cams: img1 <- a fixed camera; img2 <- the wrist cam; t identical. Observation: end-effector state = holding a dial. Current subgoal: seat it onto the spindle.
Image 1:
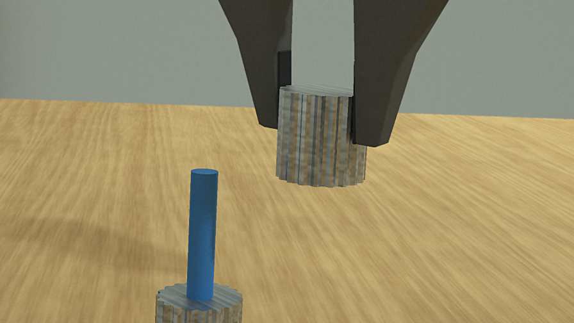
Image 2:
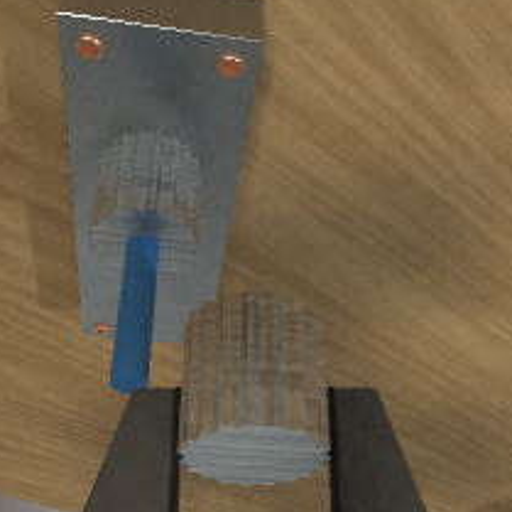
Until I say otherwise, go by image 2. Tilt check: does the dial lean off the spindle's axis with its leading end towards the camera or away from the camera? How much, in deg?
1.0 deg towards
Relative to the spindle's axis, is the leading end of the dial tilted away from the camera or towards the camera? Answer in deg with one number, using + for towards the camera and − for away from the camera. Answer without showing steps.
1.0
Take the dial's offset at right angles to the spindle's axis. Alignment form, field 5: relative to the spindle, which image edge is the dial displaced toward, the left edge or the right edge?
Right edge
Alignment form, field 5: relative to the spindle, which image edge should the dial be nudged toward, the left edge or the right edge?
Left edge
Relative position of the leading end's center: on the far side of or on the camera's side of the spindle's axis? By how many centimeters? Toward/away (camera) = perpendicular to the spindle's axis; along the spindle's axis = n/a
1.99 cm to the camera's side
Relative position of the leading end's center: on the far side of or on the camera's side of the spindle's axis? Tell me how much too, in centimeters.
1.99 cm to the camera's side
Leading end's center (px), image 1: (320, 177)
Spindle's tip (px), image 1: (204, 171)
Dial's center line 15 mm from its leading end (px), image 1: (323, 117)
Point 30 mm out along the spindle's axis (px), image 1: (209, 49)
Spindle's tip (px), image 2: (128, 384)
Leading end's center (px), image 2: (254, 331)
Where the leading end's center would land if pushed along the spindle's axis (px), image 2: (254, 329)
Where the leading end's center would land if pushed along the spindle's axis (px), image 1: (320, 178)
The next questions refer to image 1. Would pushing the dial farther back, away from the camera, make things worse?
No
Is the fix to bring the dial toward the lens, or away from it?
Away from the lens, 1.3 mm.
